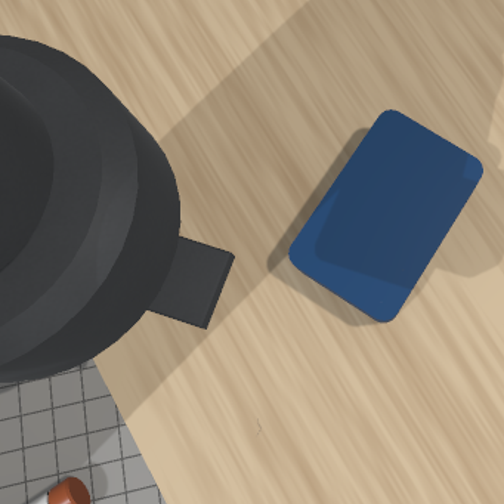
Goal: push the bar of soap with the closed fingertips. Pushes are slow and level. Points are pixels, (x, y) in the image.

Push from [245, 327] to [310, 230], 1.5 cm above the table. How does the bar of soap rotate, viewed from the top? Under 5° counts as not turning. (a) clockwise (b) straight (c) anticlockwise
a
